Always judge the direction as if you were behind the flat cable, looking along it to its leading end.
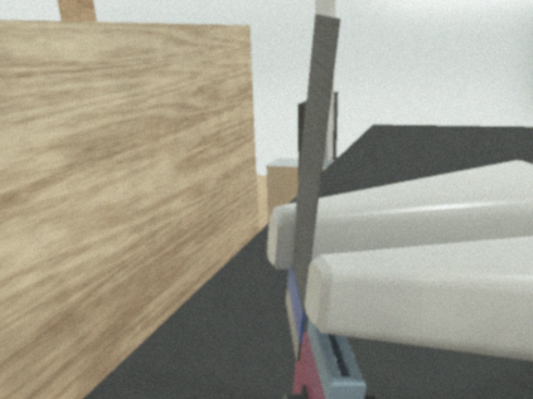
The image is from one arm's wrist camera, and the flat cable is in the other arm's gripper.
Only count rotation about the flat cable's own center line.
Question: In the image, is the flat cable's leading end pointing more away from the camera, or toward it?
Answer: Away

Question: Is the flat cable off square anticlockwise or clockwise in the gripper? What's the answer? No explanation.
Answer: Clockwise
